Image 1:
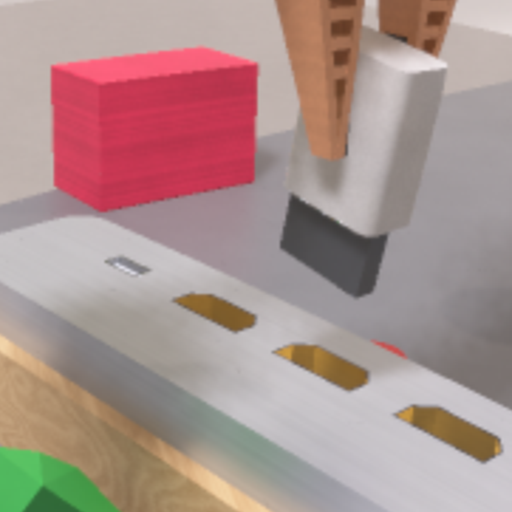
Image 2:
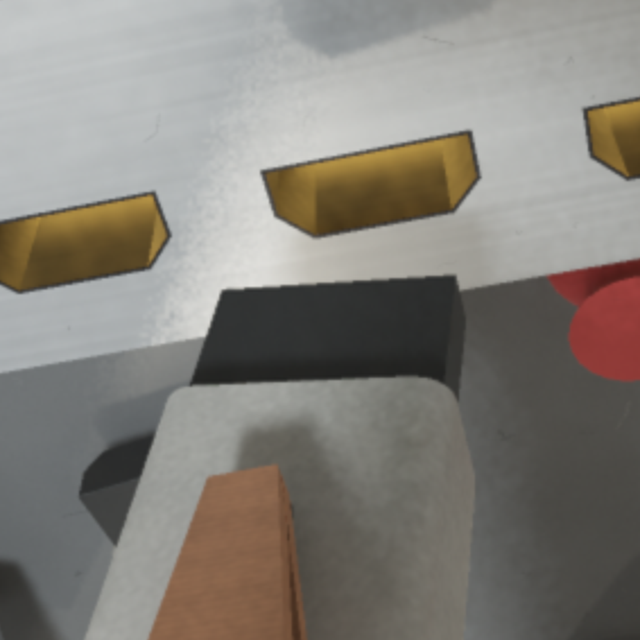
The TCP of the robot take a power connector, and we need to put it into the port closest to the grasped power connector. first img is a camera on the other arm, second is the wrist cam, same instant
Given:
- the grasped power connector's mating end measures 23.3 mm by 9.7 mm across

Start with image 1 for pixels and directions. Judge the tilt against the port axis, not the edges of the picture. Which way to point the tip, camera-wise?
Toward the camera.
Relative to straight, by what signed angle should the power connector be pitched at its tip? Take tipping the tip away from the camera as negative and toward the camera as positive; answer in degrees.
+7°
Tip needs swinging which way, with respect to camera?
Toward the camera.
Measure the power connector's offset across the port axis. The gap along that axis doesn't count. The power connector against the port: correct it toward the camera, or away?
away
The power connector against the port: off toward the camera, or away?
toward the camera
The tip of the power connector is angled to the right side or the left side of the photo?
It is angled to the left side.
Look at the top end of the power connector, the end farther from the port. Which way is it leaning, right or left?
Right
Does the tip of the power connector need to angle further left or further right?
Further right
